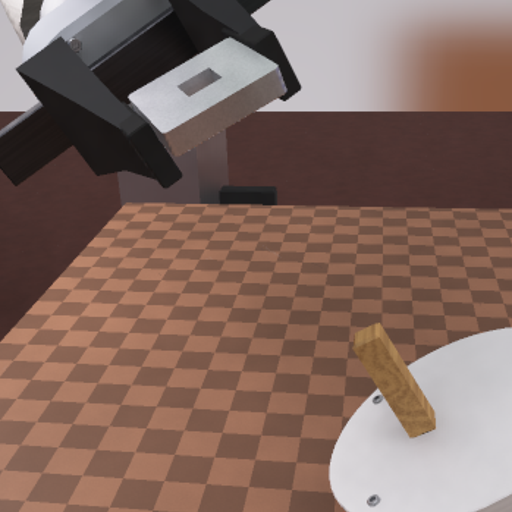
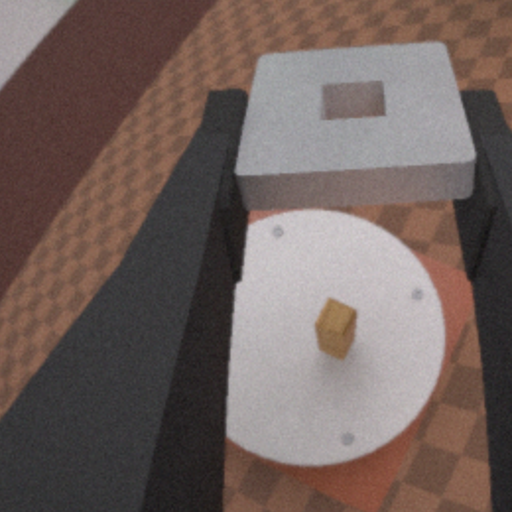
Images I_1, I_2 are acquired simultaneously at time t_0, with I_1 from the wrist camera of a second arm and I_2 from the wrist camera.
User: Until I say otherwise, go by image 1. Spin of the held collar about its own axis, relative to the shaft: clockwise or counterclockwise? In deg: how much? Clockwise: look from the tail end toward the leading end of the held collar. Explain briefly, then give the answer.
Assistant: Across its leading end, its midline runs from x=156, y=137 to x=263, y=74
Matched to the shaft, that would run from x=153, y=125 to x=268, y=85
So it's rolled about 27° counterclockwise
=> 27° counterclockwise

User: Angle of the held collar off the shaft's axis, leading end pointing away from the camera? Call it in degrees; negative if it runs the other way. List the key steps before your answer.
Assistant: If it were straight, the held collar would be seen about 87° from end-on
It's seen about 67° from end-on
Its tail end leans 87 - 67 = 20° closer to the camera, so its leading end points farther from the camera
=> 20

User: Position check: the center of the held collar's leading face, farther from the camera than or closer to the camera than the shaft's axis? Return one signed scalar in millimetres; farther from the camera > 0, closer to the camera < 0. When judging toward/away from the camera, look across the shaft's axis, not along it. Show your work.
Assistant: Image 1: leading end at x=209, y=105, shaft at x=365, y=333
Image 2: leading end at x=355, y=135, shaft at x=336, y=316
Let g be the gap along the axis, d the offset away from image 1's camera, and s the offset to the right in image 1
s ≈ -2.8 mm
In image 1 it looks 78.9 mm out along the axis: 0.91 g + 0.4 d = 78.9
In image 2 it looks 31.2 mm out along the axis: 0.25 g - 0.95 d + 0.19 s = 31.2
Solving: g = 90.9 mm, d = -9.5 mm
=> -9.5

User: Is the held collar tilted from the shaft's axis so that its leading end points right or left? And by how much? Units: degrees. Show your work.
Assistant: Leading end at x=209, y=105
10 mm back along its center line: x=195, y=74
If it were straight, that would be at x=190, y=74
The difference has a component of 4.9 px right
At about 3.59 px/mm, that's 4.9 / 3.59 = 1.4 mm
Its tail end leans asin(1.4 / 10) = 8° that way, so its leading end points left
=> 8° left
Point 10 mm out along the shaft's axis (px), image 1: x=350, y=310
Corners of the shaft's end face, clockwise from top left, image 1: x=355, y=332, x=375, y=323, x=375, y=334, x=354, y=344
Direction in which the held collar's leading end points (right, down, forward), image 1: [0.35, 0.67, 0.66]
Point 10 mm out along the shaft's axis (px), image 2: x=335, y=308
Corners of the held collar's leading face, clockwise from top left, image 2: x=265, y=87, x=443, y=75, x=474, y=199, x=242, y=212
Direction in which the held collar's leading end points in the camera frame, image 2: [0.10, 0.79, 0.61]
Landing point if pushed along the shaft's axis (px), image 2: x=350, y=287
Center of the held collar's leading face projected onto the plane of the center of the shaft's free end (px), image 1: x=364, y=348

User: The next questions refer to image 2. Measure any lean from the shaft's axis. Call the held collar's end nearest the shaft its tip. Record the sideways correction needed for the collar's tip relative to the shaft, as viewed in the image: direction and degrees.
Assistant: Left, 5°

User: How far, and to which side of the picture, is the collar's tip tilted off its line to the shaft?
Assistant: 5° to the right
